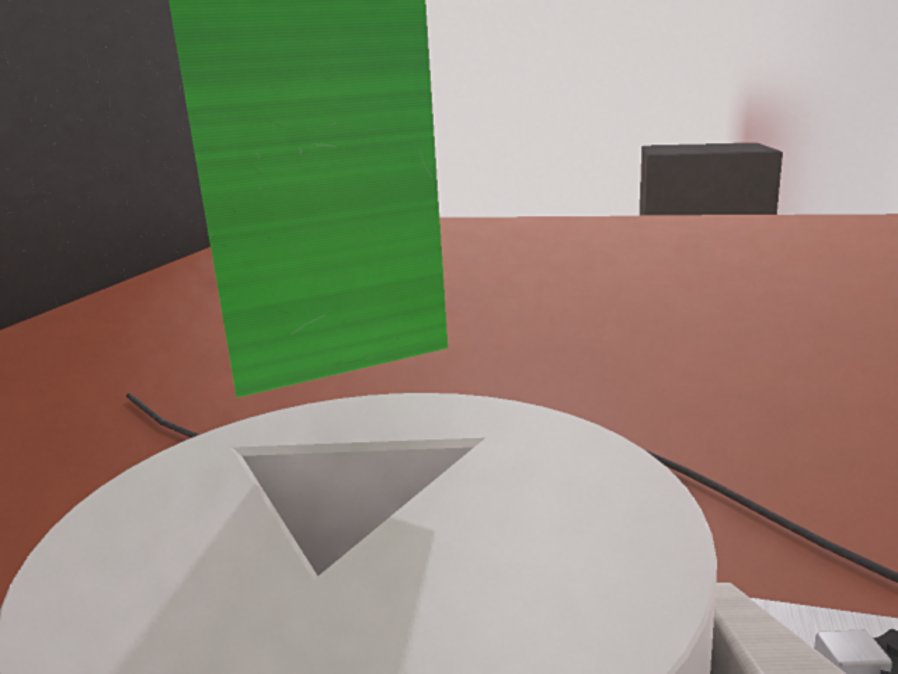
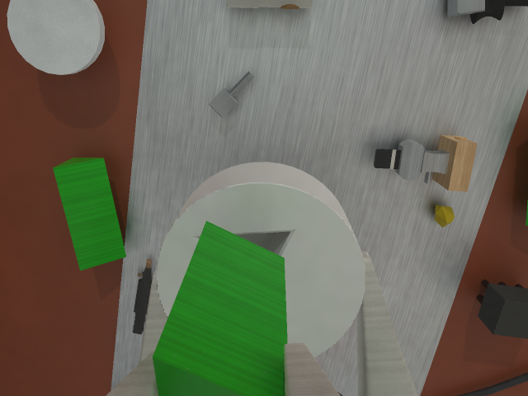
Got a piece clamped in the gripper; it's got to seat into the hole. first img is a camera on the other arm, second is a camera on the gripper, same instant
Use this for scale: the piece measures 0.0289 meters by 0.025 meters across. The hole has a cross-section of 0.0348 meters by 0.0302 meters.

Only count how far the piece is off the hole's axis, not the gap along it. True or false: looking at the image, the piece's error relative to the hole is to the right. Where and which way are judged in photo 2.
False

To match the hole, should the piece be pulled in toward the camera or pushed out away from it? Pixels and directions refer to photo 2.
Pushed out

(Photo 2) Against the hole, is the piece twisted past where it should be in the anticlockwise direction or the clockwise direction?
clockwise

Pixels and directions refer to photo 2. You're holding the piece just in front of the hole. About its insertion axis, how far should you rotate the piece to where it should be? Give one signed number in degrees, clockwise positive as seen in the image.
-32°

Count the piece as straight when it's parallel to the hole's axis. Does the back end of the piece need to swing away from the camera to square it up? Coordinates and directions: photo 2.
No

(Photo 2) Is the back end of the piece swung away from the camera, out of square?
Yes

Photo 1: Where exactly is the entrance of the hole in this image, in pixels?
(346, 478)

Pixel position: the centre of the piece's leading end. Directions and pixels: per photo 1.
(328, 352)

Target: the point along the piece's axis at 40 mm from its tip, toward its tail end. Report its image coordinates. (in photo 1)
(290, 43)

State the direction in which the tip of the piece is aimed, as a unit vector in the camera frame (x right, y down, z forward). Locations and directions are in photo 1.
[0.06, 0.94, 0.34]

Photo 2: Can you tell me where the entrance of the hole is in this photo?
(246, 260)

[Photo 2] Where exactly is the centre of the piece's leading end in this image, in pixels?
(234, 259)

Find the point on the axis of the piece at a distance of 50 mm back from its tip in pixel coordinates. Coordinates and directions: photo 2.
(215, 359)

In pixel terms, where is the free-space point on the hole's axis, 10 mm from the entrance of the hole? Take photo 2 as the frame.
(244, 272)

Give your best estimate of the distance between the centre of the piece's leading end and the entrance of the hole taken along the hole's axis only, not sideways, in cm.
1.54 cm

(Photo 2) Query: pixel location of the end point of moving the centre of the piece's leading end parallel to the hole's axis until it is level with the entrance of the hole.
(238, 241)

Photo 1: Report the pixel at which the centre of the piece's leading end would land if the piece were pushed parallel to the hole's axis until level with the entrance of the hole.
(339, 452)

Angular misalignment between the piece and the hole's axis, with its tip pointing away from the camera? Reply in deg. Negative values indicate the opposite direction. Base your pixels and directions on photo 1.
2
